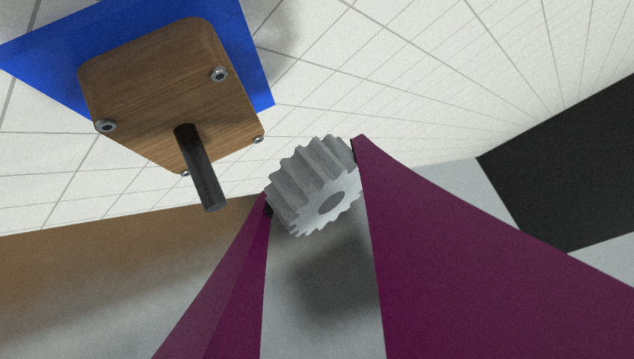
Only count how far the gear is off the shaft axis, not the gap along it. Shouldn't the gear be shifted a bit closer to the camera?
No
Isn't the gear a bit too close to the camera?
Yes
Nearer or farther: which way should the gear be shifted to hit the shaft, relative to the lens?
Farther
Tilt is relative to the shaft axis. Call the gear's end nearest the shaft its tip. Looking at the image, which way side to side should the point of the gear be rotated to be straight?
Right
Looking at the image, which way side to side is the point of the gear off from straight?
Left
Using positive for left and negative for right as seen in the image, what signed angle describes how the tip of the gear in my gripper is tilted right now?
11°
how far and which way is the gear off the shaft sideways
38.1 mm right
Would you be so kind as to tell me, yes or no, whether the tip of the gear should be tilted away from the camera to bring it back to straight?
No
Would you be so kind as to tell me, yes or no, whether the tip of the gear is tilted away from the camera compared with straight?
Yes
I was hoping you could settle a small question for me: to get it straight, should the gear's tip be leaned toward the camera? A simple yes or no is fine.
Yes
